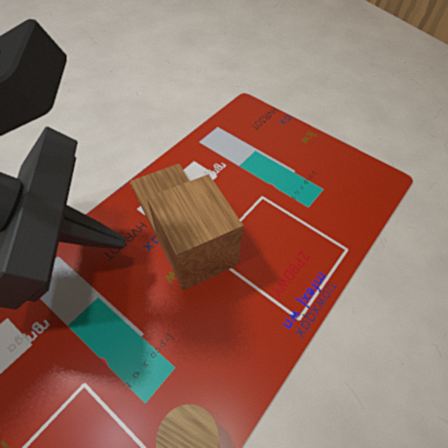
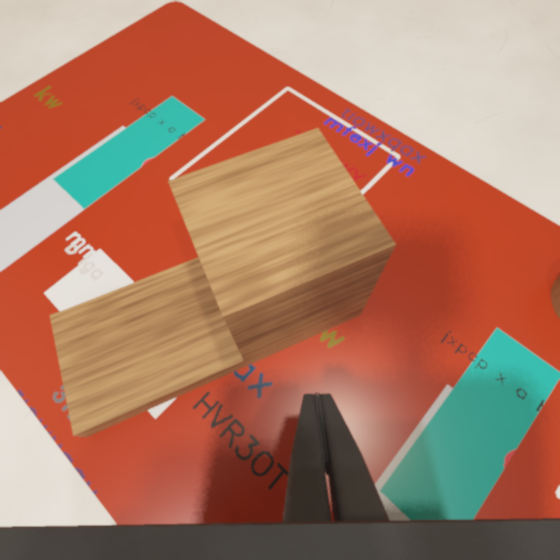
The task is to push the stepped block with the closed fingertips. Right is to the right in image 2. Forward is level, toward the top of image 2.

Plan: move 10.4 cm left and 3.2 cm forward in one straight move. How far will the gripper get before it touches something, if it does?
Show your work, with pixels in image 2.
Path of the gripper's tip: [317, 398] to [40, 313]
Height above the table: 4.6 cm to 4.6 cm
Nothing is in the way.
Answer: All the way

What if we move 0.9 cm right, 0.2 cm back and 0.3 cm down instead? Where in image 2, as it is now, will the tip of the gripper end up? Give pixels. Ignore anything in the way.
[344, 407]

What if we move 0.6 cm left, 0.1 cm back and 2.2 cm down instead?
[299, 409]
